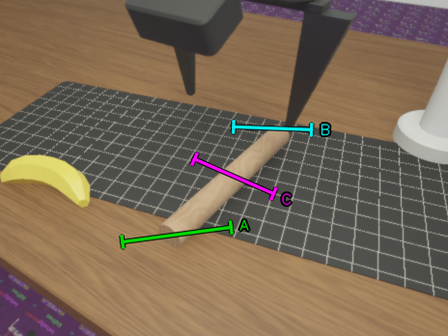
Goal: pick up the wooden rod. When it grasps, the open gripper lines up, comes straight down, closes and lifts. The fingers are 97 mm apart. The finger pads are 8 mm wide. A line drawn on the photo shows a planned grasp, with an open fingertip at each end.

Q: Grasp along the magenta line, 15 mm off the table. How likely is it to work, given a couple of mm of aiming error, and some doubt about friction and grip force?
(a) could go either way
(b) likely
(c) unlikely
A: b
